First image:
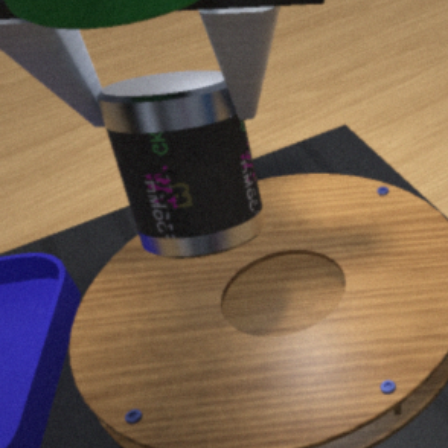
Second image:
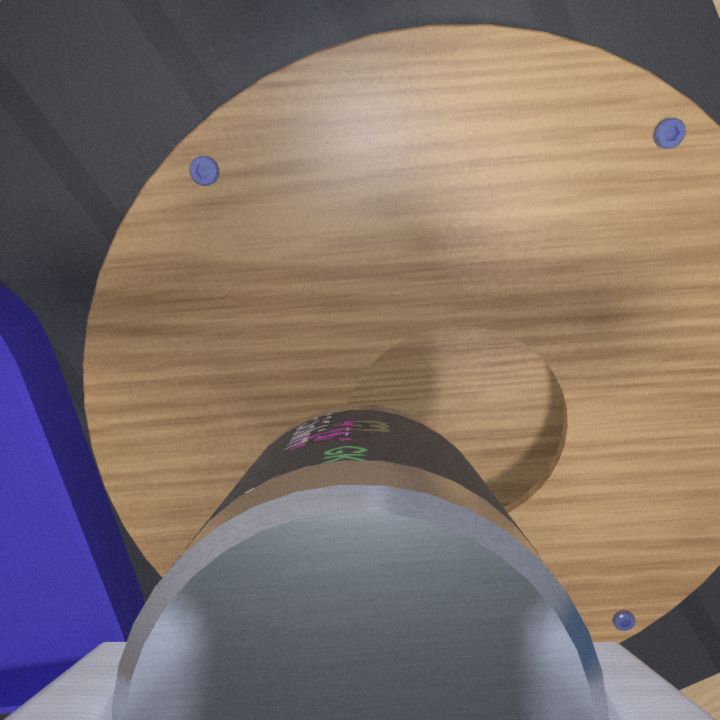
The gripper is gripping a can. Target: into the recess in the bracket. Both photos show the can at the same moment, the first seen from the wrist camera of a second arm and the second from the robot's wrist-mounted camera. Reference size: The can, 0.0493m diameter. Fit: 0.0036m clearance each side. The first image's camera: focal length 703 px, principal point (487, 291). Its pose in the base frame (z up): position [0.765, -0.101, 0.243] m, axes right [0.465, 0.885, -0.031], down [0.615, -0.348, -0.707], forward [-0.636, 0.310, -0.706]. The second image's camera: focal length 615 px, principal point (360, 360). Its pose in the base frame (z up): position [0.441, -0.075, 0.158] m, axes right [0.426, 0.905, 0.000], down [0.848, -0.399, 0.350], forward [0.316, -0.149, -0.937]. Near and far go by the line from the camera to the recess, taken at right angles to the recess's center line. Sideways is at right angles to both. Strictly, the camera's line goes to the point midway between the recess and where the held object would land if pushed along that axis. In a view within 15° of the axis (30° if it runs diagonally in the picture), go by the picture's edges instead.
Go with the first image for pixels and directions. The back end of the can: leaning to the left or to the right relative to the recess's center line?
Right

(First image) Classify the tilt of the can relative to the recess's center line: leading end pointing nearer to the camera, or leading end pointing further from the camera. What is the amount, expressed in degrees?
16° nearer
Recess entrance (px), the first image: (283, 290)
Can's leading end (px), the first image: (206, 235)
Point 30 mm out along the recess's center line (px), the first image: (267, 241)
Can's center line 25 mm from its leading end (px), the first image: (191, 178)
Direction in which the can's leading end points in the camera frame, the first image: [0.05, 0.88, 0.47]
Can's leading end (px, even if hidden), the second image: (362, 526)
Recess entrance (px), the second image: (455, 433)
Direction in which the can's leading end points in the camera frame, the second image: [0.01, -0.06, 1.00]
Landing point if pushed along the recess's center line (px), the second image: (361, 440)
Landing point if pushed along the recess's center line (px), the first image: (231, 296)

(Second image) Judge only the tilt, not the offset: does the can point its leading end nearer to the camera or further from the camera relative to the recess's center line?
Further

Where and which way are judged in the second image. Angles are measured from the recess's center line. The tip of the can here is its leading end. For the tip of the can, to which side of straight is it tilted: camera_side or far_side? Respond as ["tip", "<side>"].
["tip", "far_side"]
